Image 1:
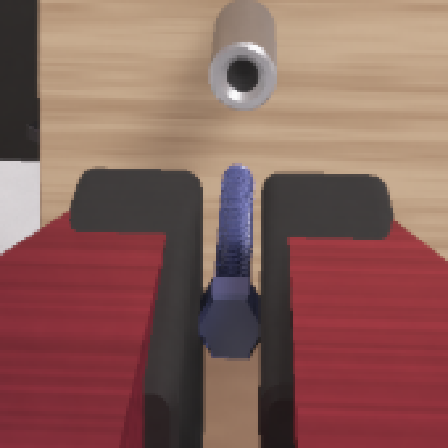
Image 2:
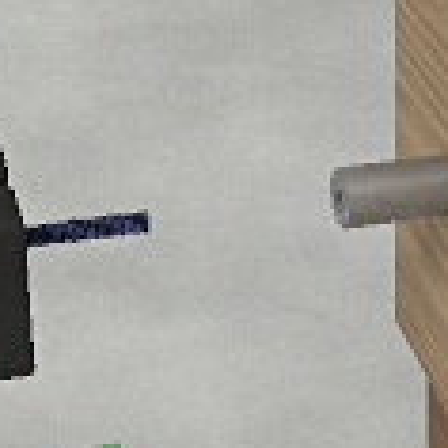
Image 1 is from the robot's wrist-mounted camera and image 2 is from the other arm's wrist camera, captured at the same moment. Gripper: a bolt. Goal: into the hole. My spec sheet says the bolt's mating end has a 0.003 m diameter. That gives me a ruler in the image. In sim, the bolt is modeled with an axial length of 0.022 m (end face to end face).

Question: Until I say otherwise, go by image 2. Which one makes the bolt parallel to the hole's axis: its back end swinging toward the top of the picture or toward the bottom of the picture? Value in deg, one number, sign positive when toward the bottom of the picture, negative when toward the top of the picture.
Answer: 0.2
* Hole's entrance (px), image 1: (242, 78)
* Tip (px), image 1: (237, 179)
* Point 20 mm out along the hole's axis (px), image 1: (237, 167)
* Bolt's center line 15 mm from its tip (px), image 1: (233, 276)
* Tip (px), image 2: (148, 221)
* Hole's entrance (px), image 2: (337, 198)
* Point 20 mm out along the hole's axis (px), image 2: (172, 220)
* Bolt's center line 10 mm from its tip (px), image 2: (62, 232)
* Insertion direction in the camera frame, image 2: [0.93, -0.11, 0.36]
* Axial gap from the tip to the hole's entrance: 22.9 mm
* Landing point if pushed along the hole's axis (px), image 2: (337, 196)
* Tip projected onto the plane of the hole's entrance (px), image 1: (243, 75)
